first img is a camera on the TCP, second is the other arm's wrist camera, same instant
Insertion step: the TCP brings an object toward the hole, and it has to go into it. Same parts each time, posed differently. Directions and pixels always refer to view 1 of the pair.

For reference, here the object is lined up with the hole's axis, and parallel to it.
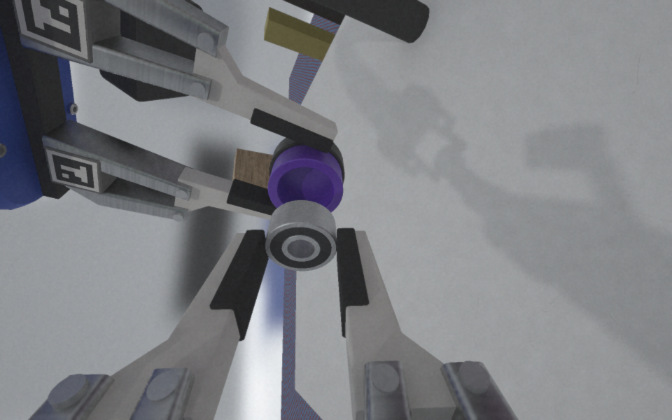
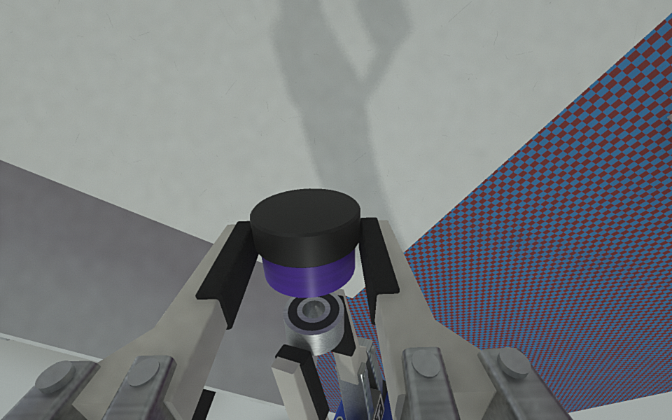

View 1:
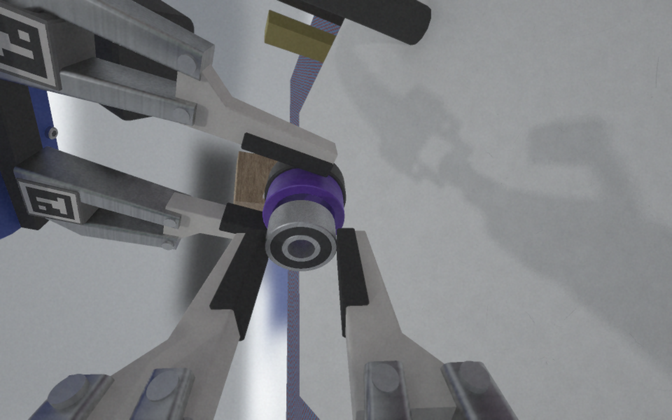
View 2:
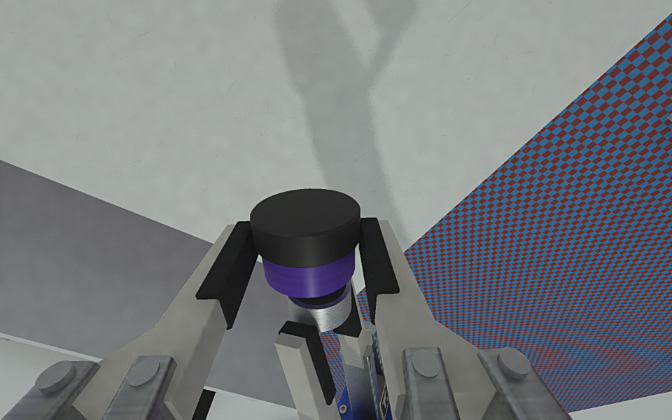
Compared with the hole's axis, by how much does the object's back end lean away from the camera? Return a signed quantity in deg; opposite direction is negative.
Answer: -0.4
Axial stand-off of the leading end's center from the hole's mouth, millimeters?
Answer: 7.4 mm

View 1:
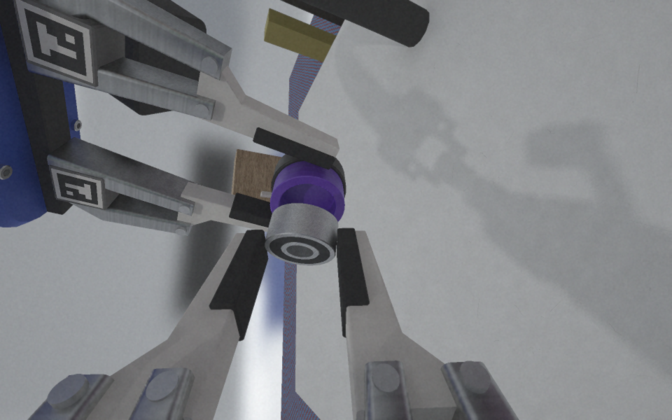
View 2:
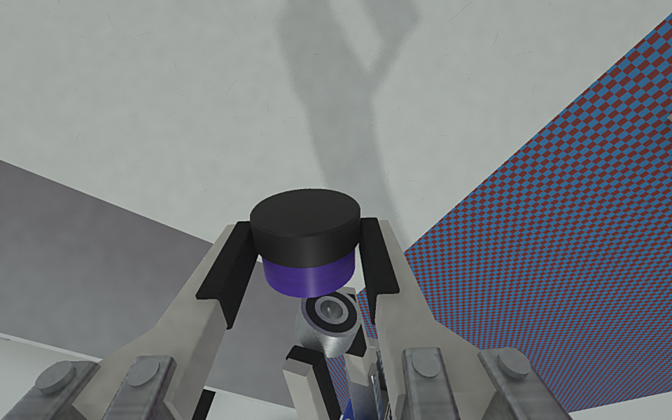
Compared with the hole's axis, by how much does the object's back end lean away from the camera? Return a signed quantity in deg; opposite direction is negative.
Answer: +16.7
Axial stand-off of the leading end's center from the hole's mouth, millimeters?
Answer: 18.6 mm
